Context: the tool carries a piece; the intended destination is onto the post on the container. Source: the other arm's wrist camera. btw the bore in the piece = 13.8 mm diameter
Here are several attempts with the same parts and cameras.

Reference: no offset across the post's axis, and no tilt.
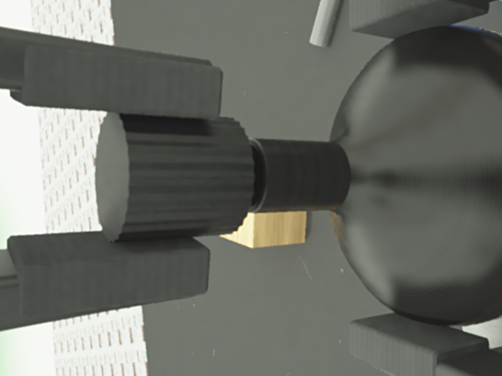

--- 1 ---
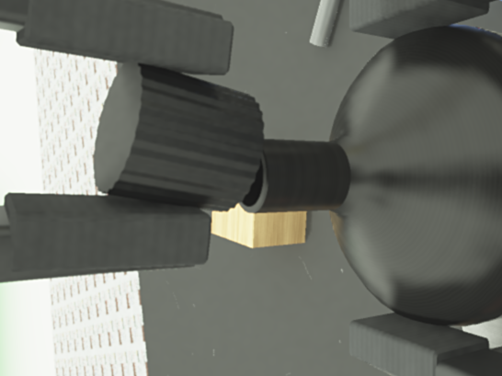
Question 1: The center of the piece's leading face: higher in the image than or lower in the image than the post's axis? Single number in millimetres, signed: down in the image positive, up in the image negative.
-3.7
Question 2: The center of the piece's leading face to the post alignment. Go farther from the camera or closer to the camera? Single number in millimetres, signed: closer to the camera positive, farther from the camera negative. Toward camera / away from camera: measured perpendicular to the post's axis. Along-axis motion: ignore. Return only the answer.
-2.7
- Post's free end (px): (248, 175)
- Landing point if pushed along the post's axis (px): (256, 153)

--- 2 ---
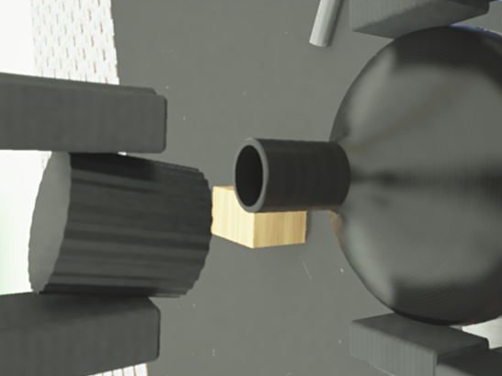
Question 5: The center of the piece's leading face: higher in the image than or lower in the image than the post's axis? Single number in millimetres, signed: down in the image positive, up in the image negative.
+8.2
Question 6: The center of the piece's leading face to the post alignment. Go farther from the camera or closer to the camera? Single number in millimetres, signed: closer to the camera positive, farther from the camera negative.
-3.8
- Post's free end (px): (248, 175)
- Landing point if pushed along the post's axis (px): (260, 226)
